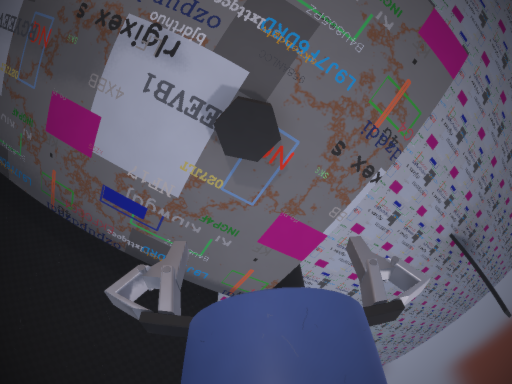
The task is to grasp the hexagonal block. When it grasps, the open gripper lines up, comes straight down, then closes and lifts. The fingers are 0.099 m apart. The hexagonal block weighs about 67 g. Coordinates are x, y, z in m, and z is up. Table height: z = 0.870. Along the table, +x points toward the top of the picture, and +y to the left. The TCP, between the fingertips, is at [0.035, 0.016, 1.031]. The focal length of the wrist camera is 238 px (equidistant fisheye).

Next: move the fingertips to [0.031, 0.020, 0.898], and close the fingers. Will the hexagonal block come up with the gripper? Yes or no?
No
